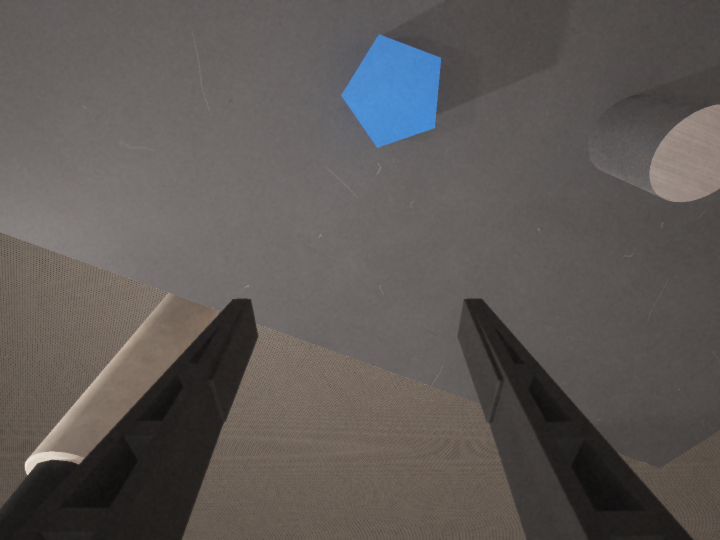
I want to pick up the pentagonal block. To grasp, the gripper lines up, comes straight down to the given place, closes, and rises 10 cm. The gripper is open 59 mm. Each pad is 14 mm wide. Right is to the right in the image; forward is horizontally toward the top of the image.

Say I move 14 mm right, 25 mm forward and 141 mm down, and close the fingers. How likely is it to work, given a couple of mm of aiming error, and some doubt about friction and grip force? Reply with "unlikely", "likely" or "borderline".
unlikely

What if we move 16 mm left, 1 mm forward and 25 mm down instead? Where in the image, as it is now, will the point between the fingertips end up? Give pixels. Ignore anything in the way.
(312, 271)

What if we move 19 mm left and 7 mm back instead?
(291, 335)

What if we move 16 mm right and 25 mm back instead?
(406, 380)

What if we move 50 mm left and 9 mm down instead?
(196, 300)
